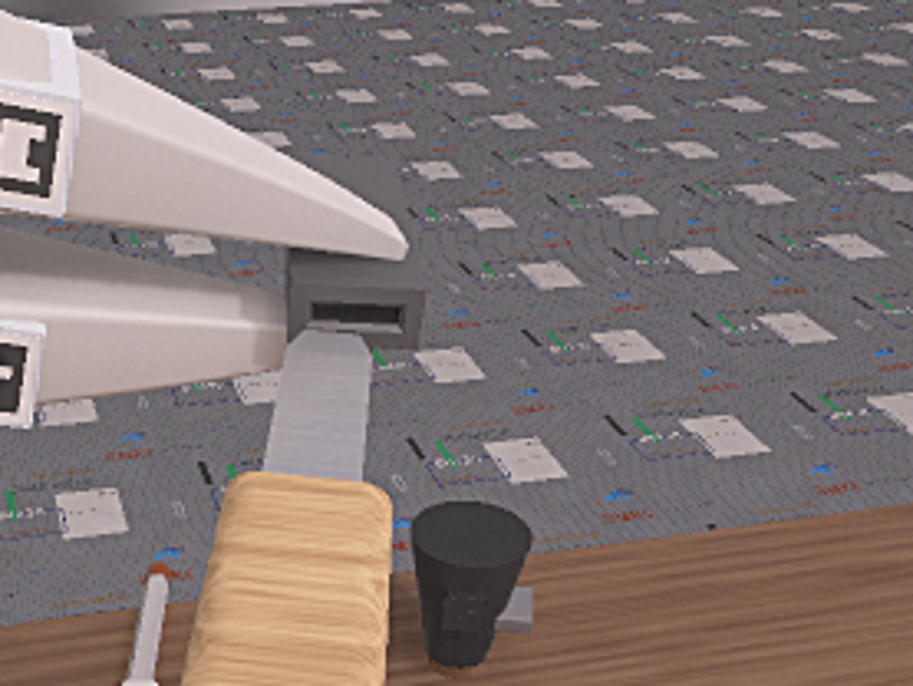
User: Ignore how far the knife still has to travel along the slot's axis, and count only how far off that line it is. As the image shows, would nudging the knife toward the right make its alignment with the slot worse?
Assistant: No

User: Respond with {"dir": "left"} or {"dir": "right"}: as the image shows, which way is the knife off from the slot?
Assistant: {"dir": "left"}

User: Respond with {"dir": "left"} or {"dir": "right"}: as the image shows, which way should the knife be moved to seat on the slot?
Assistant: {"dir": "right"}

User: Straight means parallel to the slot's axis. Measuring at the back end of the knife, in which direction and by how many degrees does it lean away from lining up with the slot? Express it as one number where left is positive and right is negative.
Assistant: +6°

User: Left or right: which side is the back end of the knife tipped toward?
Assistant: Left

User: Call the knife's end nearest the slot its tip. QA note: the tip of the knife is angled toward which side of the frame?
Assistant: Right
